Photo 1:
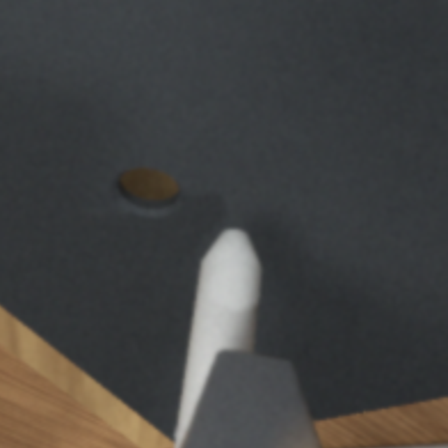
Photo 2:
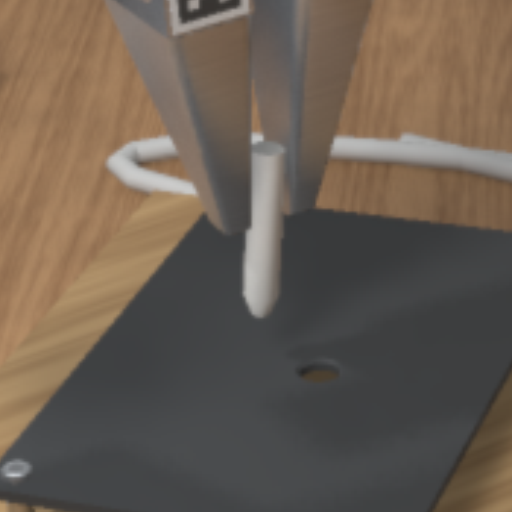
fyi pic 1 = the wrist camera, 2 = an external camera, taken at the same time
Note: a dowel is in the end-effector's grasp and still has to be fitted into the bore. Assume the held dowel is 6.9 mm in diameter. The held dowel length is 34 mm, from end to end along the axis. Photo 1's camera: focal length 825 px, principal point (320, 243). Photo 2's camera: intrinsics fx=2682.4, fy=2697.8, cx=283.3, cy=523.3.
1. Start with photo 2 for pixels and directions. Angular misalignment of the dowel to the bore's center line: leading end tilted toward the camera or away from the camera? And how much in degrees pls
Toward, 2.5°

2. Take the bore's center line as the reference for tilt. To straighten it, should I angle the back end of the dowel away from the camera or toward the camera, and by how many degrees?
Toward the camera, 2.5 degrees

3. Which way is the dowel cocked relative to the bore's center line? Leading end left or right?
Left

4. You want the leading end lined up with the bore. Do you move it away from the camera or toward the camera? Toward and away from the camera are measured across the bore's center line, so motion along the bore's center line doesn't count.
Toward

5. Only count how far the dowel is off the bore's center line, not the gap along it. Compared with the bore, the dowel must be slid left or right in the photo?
Right
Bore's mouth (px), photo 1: (147, 193)
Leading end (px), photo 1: (235, 237)
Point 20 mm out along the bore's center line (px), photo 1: (122, 326)
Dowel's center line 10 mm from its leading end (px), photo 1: (225, 313)
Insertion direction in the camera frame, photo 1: [0.01, -0.78, 0.62]
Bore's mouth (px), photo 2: (319, 369)
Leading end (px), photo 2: (260, 313)
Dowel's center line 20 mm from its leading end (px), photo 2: (264, 218)
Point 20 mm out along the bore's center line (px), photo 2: (316, 277)
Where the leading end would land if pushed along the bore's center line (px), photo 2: (262, 356)
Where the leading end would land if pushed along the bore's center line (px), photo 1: (241, 177)
